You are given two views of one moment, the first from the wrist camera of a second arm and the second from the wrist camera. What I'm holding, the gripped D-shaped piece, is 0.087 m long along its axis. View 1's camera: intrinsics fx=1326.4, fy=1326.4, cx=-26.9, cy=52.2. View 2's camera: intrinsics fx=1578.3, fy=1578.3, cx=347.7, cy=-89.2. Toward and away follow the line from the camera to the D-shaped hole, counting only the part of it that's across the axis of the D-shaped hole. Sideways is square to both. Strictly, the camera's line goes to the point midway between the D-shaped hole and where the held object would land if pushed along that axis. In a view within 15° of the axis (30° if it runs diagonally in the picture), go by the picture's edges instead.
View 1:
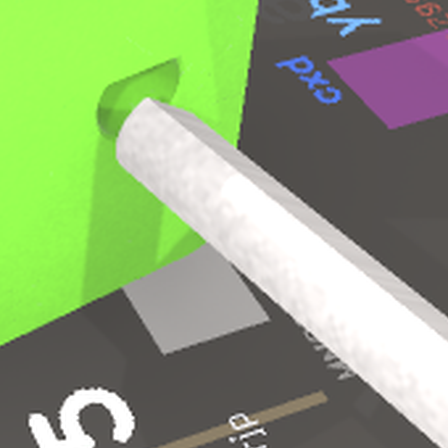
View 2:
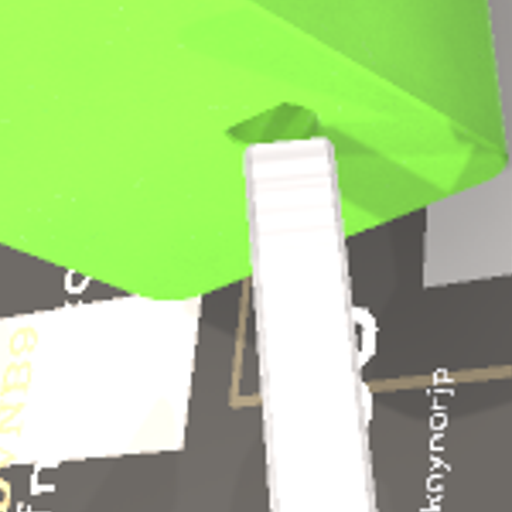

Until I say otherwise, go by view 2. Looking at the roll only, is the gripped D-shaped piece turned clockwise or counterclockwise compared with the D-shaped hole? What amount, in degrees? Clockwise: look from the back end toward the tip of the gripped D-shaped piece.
clockwise, 39°
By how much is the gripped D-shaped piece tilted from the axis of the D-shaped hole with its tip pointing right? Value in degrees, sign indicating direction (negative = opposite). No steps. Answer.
-3
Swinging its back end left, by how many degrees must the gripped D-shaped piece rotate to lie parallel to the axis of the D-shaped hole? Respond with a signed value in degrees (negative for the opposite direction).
+3
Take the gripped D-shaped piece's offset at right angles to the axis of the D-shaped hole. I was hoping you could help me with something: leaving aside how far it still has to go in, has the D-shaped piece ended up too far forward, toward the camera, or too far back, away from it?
back
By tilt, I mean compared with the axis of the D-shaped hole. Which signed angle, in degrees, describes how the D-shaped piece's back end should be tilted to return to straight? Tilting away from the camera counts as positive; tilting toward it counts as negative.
+2°
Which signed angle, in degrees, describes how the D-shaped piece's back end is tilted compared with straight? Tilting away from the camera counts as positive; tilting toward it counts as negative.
-2°
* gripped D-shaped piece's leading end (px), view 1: [154, 128]
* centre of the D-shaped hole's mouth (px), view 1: [141, 96]
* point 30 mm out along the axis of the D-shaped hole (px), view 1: [314, 256]
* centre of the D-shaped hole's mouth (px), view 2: [273, 127]
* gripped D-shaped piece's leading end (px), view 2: [288, 154]
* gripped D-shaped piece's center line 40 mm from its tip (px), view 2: [318, 459]
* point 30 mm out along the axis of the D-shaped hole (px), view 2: [280, 351]
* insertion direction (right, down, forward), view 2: [-0.06, -0.81, 0.59]
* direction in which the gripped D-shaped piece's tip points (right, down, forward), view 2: [-0.11, -0.78, 0.62]
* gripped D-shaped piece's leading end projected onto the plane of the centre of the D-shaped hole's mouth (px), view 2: [288, 134]
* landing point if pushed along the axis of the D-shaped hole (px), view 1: [140, 115]
